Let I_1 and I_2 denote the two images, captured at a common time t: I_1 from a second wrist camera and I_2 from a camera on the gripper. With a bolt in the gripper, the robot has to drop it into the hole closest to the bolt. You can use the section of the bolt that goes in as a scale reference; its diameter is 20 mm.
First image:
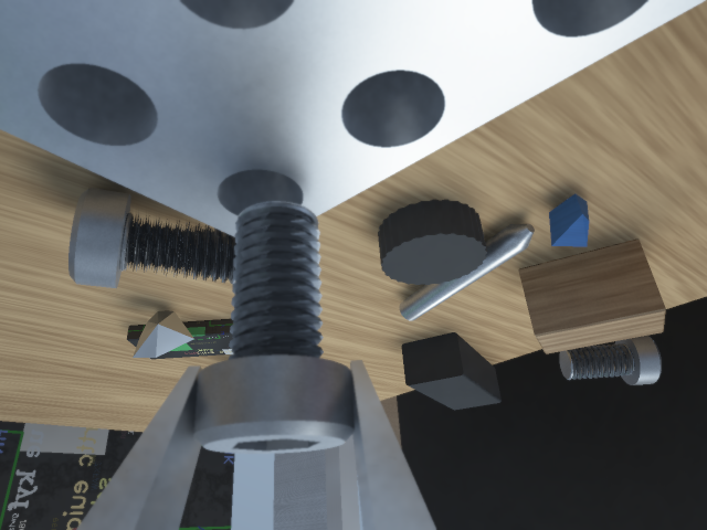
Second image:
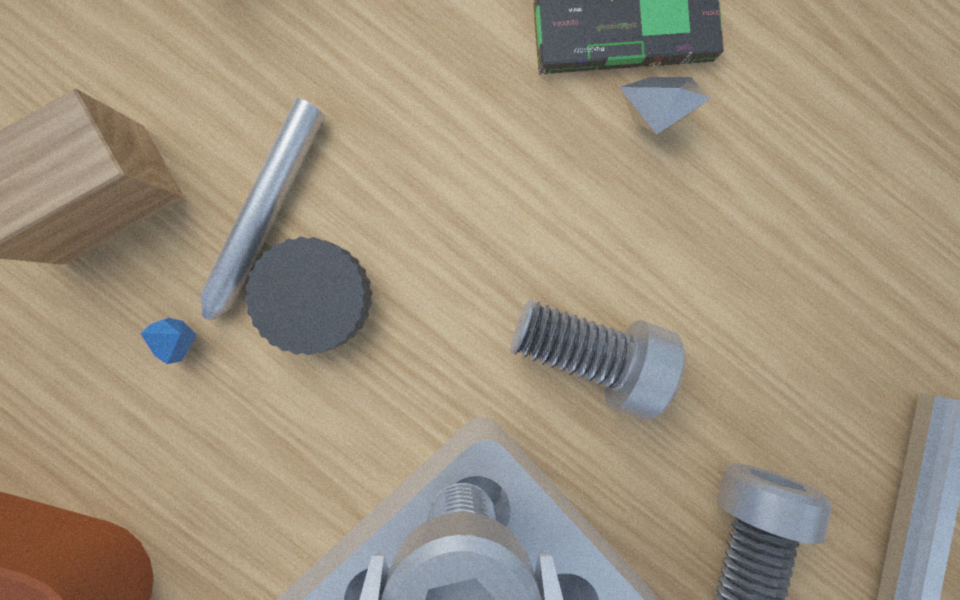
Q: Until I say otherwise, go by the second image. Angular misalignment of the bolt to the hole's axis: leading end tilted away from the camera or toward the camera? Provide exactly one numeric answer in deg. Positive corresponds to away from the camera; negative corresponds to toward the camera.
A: 2

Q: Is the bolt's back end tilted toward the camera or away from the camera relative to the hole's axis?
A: Toward

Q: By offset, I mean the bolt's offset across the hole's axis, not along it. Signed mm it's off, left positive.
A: 4 mm

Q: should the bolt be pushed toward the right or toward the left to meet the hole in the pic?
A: toward the right

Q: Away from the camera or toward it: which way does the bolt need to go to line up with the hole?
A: away

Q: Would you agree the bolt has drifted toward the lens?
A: Yes

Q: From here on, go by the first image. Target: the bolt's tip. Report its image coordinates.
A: [278, 221]

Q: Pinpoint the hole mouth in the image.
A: [260, 197]

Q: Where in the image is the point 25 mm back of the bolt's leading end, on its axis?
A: [277, 320]

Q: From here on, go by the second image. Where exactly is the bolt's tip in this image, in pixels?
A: [462, 516]

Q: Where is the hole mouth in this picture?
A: [476, 510]

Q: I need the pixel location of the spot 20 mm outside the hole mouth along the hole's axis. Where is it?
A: [478, 543]

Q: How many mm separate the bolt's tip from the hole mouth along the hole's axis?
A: 7 mm

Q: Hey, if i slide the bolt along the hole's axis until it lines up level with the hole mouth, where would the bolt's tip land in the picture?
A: [462, 506]

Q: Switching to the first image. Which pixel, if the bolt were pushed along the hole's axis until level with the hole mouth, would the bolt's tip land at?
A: [278, 199]
